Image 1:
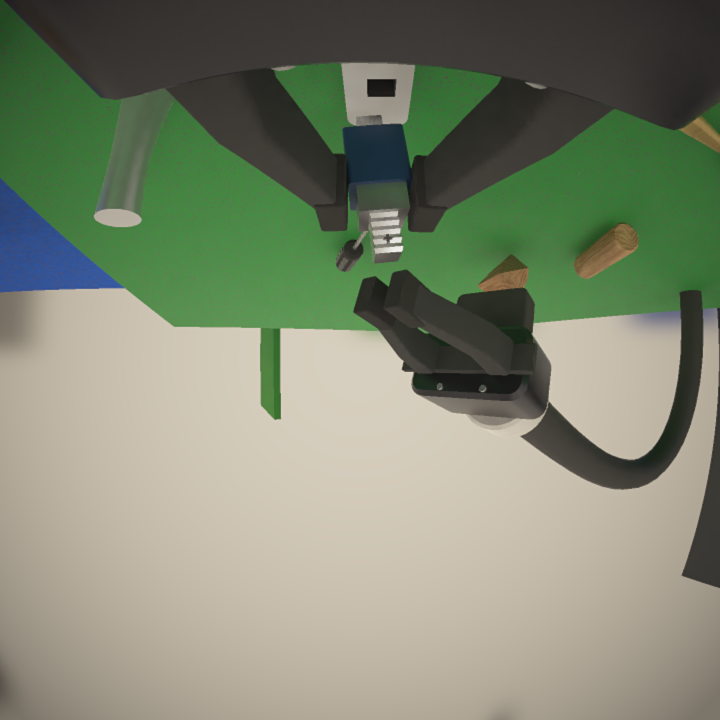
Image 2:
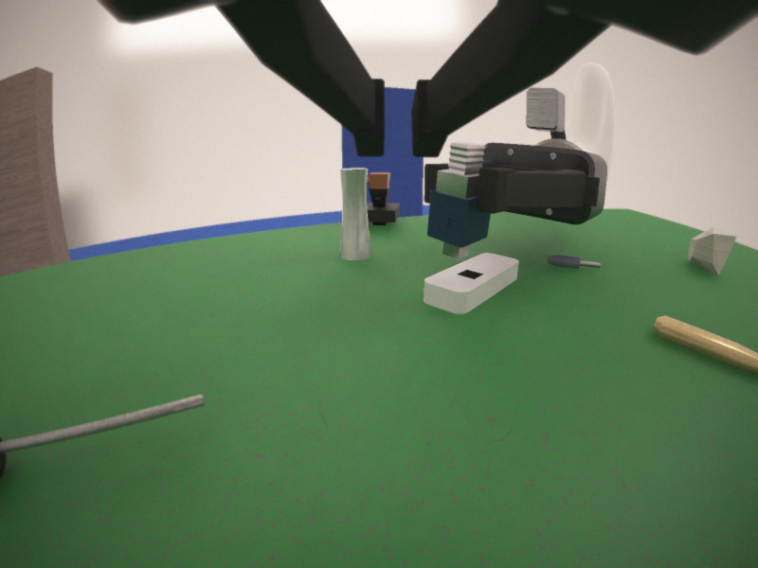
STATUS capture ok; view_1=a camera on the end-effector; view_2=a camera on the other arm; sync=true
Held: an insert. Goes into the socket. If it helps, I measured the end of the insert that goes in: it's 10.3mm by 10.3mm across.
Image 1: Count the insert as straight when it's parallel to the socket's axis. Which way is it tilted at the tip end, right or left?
left
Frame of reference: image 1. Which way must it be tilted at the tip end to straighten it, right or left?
right
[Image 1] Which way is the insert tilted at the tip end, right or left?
Left
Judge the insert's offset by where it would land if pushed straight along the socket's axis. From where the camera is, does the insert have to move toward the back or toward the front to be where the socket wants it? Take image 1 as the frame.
front
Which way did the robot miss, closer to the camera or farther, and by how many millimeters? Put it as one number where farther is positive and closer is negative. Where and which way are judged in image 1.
+9 mm
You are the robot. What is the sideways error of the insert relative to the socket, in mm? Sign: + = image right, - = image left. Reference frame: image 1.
-6 mm
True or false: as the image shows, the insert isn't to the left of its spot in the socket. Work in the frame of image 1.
False
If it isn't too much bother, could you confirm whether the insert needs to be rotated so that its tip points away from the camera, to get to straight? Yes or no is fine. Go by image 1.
Yes
